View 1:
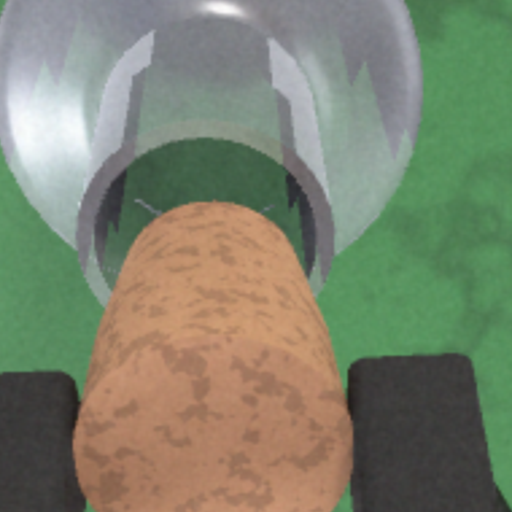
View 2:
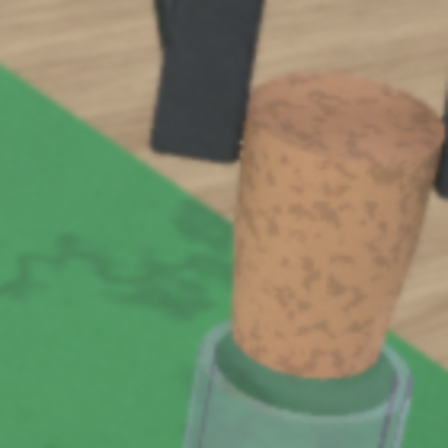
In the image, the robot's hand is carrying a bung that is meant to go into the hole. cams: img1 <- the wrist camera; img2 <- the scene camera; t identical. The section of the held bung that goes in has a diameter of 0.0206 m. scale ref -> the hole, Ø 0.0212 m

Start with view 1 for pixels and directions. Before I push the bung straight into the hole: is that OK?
Not yet. Move the bung 0.6 mm left and 3.4 mm to the near side. Then slide it straight in.
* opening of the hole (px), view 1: (206, 243)
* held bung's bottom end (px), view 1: (212, 283)
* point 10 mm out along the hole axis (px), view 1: (205, 296)
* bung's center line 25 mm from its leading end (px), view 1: (214, 434)
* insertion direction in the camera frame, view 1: [-0.04, -0.59, 0.80]
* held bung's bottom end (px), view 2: (305, 339)
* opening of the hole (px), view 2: (306, 366)
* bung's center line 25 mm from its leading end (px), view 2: (341, 141)
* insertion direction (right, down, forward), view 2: [-0.14, 0.81, 0.57]
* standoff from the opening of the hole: 1.6 mm
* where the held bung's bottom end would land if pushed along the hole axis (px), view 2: (303, 351)
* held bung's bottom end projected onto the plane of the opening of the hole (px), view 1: (212, 275)
